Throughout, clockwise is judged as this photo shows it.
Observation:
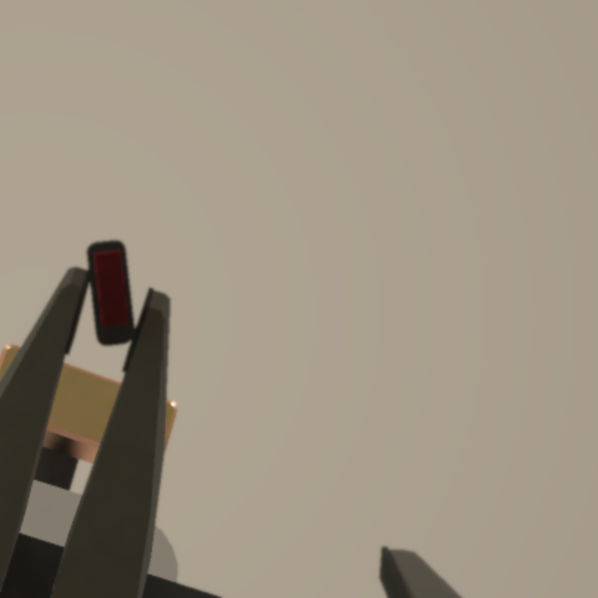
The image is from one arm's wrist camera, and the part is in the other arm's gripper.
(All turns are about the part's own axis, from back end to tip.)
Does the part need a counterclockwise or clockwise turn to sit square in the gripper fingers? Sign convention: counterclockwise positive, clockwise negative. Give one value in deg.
-23
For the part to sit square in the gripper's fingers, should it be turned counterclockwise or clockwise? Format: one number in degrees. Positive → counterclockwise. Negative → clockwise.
-23
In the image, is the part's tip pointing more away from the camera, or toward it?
toward
